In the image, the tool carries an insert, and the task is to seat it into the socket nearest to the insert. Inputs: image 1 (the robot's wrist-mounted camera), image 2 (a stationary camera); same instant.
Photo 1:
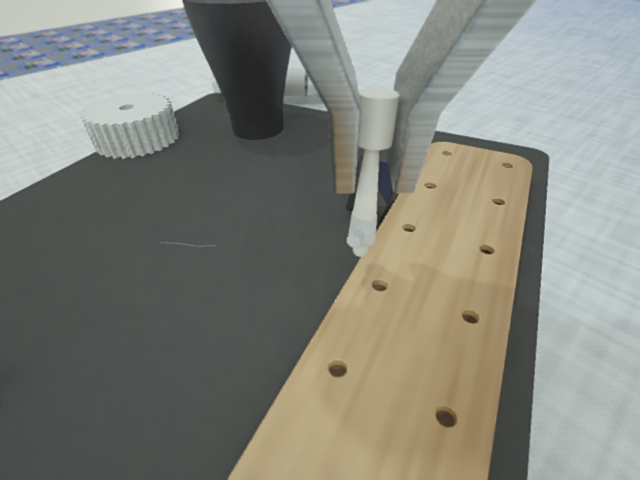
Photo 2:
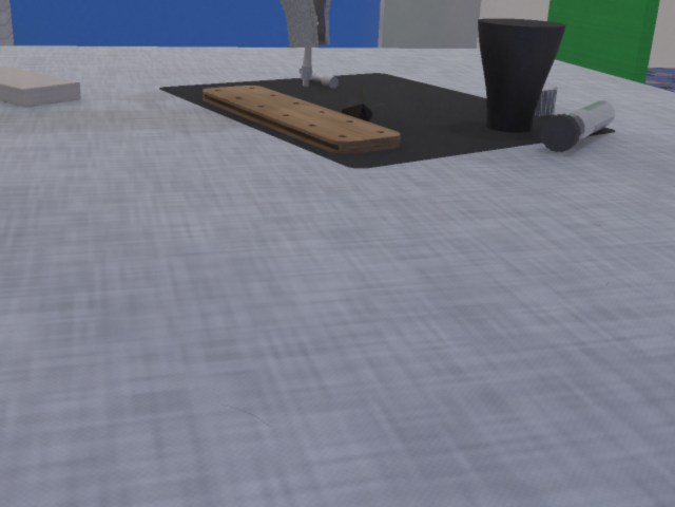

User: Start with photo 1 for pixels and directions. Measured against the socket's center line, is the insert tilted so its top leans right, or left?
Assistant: Right
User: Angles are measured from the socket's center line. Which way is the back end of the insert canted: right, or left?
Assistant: It's canted right.
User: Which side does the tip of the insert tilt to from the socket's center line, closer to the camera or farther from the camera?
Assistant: Closer
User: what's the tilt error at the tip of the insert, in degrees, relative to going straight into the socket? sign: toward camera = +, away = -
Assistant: +5°
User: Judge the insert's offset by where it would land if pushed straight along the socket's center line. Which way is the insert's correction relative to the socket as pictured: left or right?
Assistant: Right
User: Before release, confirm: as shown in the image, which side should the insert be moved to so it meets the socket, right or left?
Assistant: Right
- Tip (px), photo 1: [359, 252]
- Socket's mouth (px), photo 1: [379, 285]
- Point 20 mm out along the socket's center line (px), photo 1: [385, 243]
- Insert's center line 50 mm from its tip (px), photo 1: [377, 106]
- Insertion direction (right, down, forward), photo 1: [0.02, 0.75, 0.66]
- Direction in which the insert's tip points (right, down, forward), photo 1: [-0.03, 0.80, 0.59]
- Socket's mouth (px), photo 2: [296, 103]
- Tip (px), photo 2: [305, 85]
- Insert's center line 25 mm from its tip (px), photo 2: [307, 53]
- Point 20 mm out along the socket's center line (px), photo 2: [297, 77]
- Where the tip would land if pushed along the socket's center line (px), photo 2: [305, 102]
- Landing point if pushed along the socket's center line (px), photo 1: [358, 278]
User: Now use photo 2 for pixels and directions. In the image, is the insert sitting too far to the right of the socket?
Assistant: Yes
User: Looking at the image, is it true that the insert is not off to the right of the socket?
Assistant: No
